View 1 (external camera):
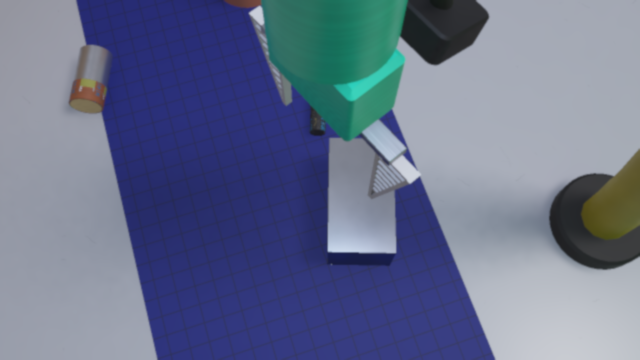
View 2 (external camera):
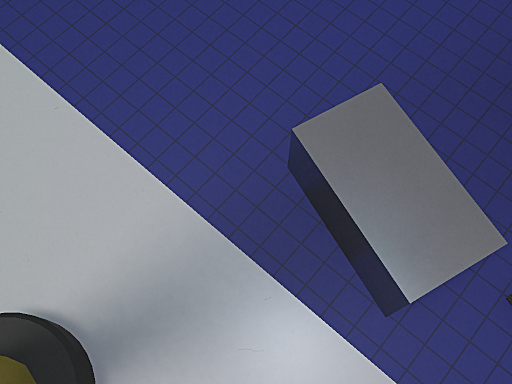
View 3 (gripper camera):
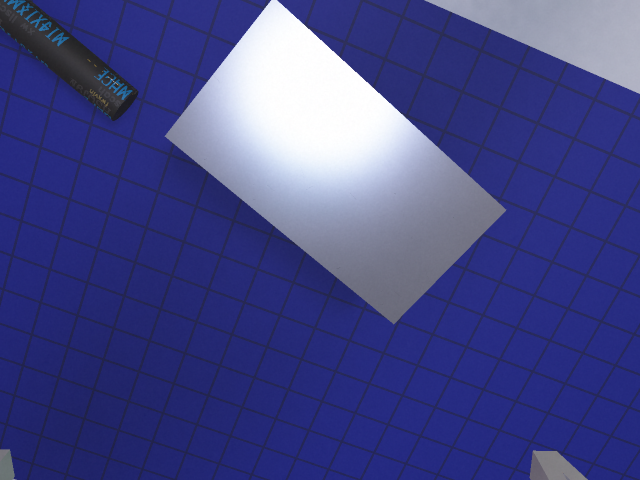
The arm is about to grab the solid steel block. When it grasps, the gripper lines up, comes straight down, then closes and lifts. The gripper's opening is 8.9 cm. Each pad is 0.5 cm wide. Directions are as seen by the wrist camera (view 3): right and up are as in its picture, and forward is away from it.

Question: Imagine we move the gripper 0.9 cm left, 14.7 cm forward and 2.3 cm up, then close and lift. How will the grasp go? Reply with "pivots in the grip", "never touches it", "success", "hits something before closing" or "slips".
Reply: hits something before closing

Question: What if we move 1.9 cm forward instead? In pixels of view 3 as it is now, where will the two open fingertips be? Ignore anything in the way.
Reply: (60, 427) and (497, 428)

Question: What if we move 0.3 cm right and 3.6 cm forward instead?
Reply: (103, 405) and (488, 406)

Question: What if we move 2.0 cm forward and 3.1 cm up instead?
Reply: (62, 277) and (497, 278)

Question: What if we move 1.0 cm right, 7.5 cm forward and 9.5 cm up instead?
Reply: (175, 48) and (475, 48)
